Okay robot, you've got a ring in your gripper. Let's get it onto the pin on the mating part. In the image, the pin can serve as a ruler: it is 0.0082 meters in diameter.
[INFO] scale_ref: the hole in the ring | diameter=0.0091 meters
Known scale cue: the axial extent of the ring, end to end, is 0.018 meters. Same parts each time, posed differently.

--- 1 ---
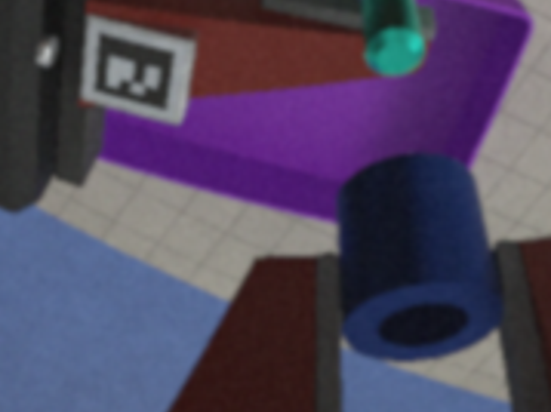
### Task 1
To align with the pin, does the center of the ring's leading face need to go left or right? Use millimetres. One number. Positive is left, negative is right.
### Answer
-1.1
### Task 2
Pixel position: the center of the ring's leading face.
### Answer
(406, 197)
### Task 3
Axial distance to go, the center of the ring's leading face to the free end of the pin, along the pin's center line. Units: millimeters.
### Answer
25.1 mm

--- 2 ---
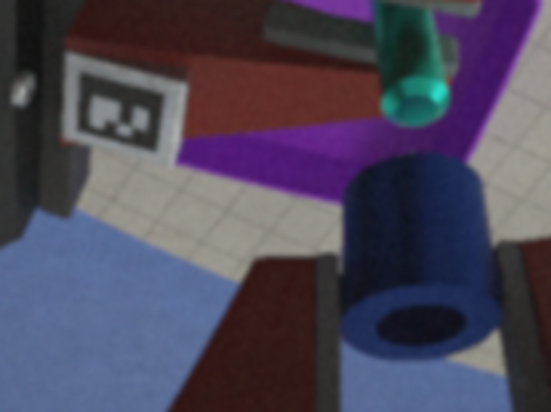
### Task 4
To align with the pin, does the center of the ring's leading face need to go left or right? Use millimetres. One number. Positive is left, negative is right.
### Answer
-1.8
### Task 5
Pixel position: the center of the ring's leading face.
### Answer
(413, 196)
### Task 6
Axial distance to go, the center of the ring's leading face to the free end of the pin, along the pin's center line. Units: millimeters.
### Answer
10.3 mm

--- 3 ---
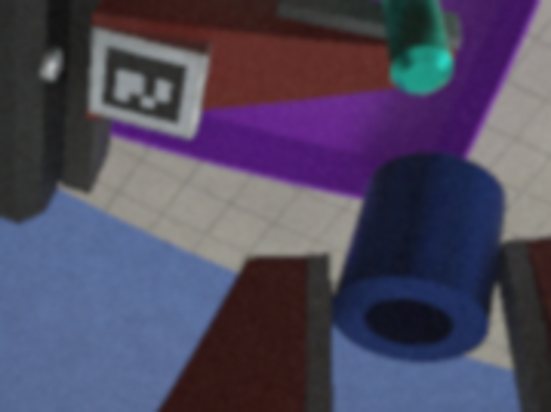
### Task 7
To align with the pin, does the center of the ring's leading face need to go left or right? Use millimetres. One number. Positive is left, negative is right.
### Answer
-0.8
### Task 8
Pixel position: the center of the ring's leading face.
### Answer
(436, 198)
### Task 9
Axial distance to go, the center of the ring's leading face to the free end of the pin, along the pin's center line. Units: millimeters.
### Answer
18.7 mm

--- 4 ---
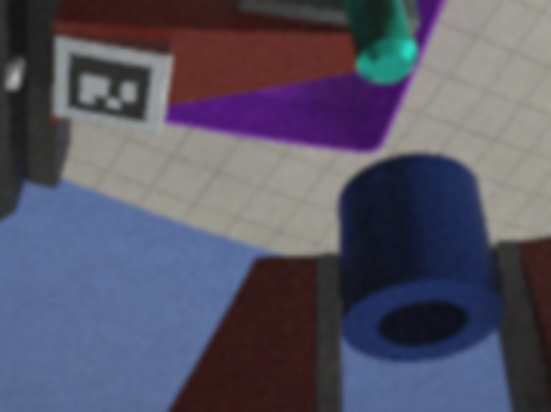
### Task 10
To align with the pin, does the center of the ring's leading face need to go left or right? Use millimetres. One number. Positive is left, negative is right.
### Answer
-1.9
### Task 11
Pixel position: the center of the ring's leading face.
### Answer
(408, 198)
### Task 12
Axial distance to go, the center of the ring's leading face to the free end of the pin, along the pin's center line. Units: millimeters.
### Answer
21.0 mm

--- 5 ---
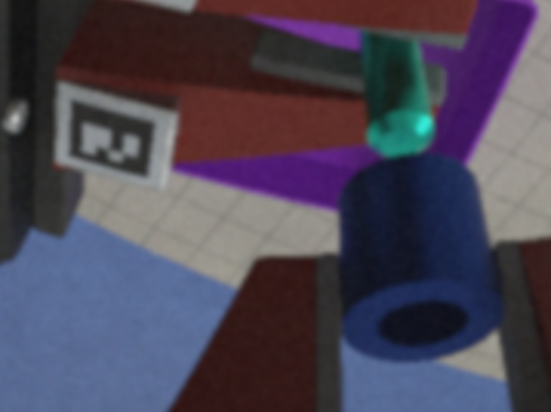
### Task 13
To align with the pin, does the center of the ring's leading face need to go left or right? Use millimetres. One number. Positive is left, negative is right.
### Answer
0.0
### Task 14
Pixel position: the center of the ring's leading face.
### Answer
(408, 198)
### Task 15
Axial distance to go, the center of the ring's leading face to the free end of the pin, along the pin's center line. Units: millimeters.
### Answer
9.1 mm

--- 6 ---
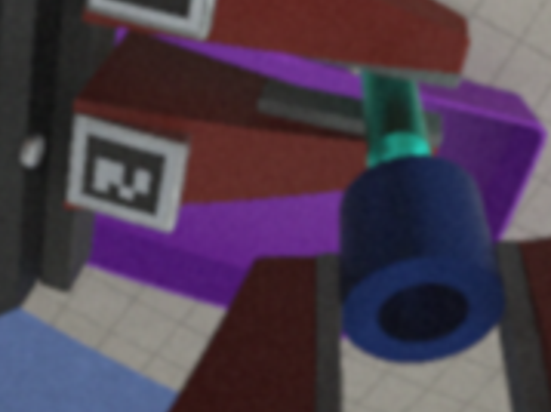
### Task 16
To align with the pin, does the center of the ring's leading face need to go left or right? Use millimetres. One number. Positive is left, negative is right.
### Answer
+0.3
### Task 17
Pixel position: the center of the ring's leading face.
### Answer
(408, 207)
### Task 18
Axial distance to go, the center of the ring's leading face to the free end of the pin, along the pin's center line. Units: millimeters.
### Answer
11.9 mm
